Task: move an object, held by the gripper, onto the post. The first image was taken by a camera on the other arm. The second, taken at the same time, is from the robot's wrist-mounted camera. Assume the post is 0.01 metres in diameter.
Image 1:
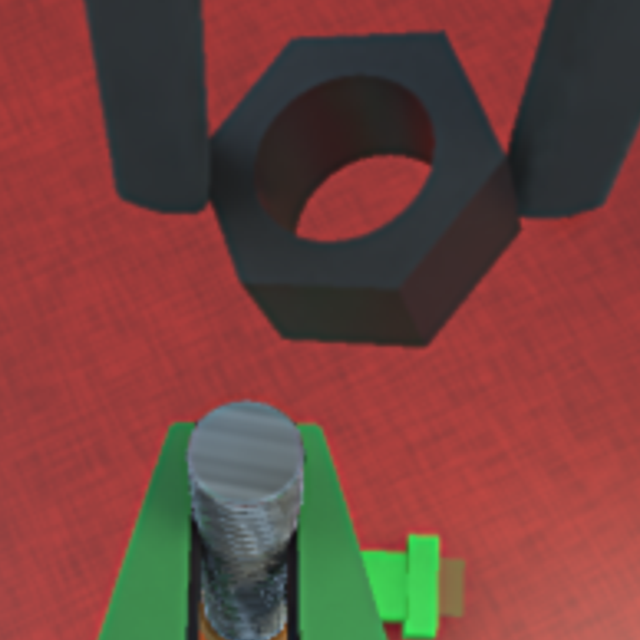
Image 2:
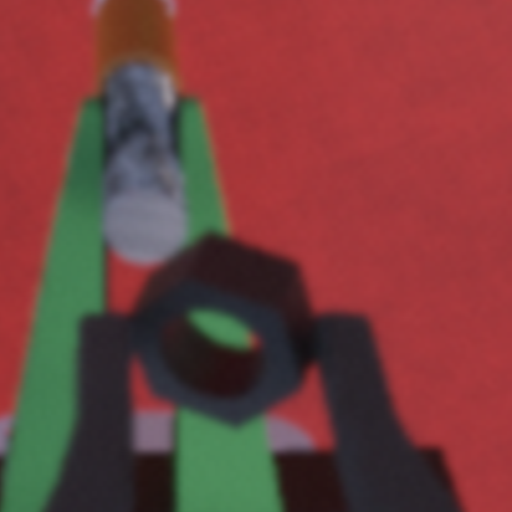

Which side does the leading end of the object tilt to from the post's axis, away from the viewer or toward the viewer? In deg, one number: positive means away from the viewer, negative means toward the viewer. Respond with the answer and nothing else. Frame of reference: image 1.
+9
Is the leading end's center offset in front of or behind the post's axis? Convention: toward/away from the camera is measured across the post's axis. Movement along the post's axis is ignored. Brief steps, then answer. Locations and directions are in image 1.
Image 1: leading end at (375, 229), post at (245, 450)
Image 2: leading end at (235, 303), post at (145, 228)
Let g be the gap along the axis, d the offset away from image 1's camera, and s the offset to the right in image 1
s ≈ 8.0 mm
In image 1 it looks 13.9 mm out along the axis: 0.45 g + 0.89 d - 0.09 s = 13.9
In image 2 it looks 8.0 mm out along the axis: 0.47 g - 0.88 d + 0.12 s = 8.0
Solving: g = 23.5 mm, d = 4.5 mm
Answer: Behind
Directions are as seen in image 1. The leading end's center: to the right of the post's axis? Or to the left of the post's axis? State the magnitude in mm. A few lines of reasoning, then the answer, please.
Leading end at (375, 229), post at (245, 450)
Gap along the axis ≈ 23.5 mm
Pushed straight on, it lands at (346, 408)
Its miss has a component of 97.1 px to the right
Scale that way ≈ 12.17 px/mm
Offset = 97.1 / 12.17 = 8.0 mm
Answer: 8.0 mm right
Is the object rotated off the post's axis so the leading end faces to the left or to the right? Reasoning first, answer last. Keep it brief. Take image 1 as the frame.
Leading end at (375, 229)
10 mm back along its center line: (335, 141)
If it were straight, that would be at (394, 115)
The difference has a component of 56.9 px to the left
At about 18.1 px/mm, that's 56.9 / 18.1 = 3.1 mm
Its rear end leans asin(3.1 / 10) = 18° that way, so its leading end points to the right
Answer: Right
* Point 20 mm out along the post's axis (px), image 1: (244, 311)
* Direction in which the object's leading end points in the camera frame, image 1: [0.32, 0.28, 0.91]
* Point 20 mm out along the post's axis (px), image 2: (150, 319)
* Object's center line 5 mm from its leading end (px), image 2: (222, 334)
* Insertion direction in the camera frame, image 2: [0.00, -0.48, 0.87]
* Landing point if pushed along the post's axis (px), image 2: (219, 197)
